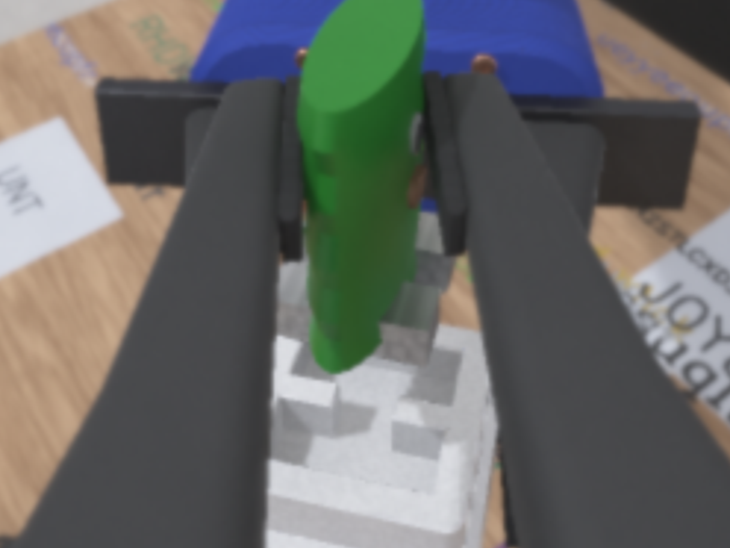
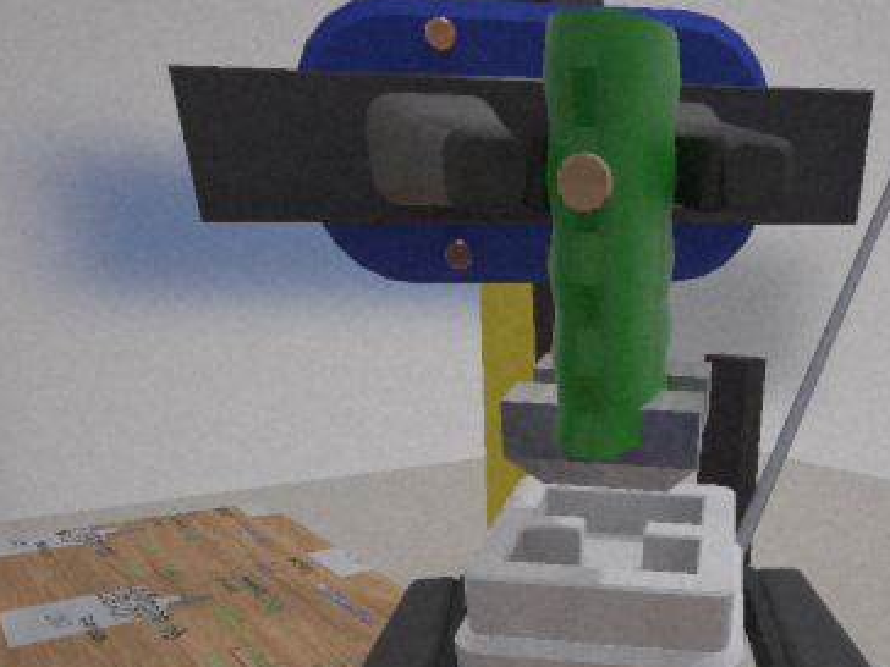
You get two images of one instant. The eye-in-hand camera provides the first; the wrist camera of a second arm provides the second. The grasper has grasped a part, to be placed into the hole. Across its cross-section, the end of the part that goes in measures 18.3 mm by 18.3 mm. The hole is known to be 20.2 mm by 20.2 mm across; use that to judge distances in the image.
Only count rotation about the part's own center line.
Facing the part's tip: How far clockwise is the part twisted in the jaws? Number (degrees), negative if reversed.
-18

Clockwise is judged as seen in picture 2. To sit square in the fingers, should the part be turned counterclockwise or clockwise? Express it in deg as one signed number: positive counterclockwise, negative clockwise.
18

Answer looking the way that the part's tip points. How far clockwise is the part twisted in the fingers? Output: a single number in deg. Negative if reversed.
18

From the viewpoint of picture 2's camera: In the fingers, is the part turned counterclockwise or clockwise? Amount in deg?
clockwise, 18 deg
